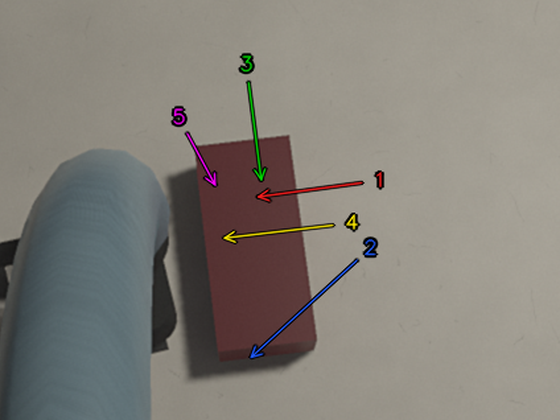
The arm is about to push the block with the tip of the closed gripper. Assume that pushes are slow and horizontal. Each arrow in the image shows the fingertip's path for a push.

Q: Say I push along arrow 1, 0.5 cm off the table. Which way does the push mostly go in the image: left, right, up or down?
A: left

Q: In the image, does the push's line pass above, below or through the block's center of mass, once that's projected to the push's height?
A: Above it

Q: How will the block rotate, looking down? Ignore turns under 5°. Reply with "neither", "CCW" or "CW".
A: CCW
